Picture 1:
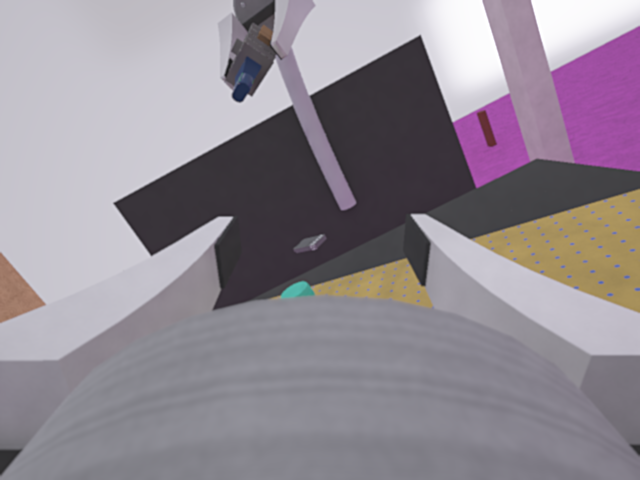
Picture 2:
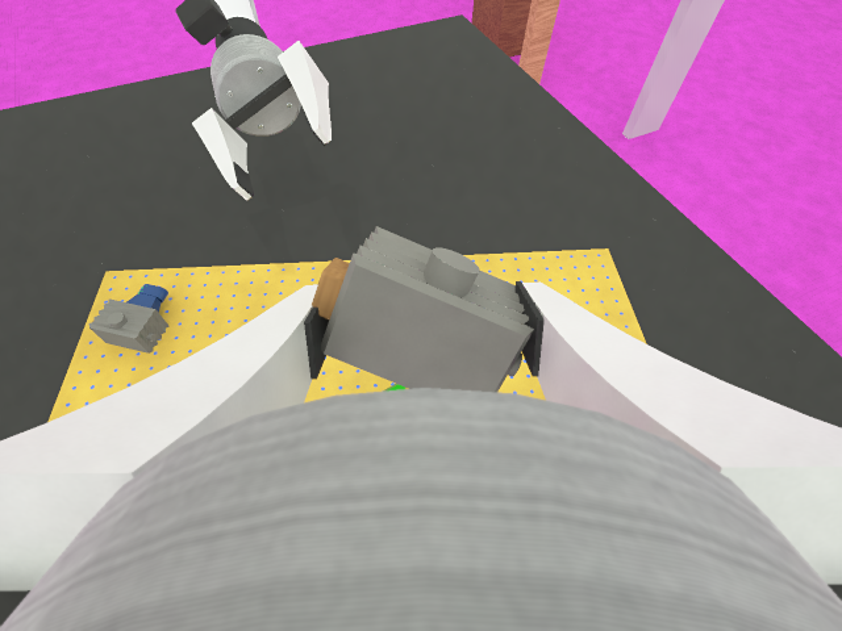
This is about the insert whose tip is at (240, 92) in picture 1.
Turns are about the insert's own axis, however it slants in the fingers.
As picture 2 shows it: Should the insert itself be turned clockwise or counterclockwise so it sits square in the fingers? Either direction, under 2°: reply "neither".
counterclockwise
